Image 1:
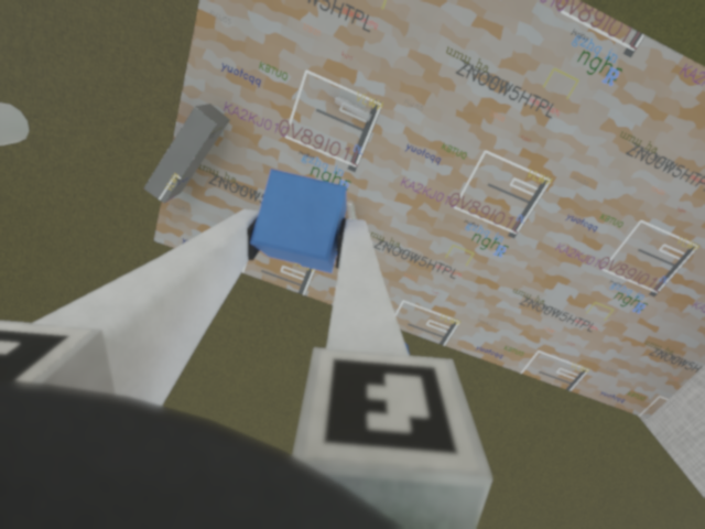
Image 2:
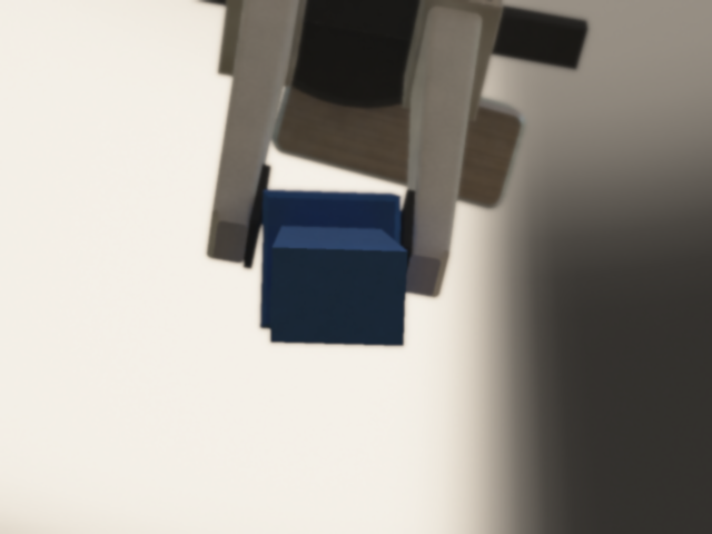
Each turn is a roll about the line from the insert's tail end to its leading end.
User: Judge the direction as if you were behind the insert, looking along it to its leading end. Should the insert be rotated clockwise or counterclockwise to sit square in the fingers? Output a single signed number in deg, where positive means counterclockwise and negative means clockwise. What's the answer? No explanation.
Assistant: 8

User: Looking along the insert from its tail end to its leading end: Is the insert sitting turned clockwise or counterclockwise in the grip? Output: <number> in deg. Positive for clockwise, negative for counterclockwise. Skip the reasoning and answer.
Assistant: 8

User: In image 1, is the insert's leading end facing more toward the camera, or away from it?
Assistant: Away

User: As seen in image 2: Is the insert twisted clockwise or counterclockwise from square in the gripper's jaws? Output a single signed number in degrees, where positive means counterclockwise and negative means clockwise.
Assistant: 8
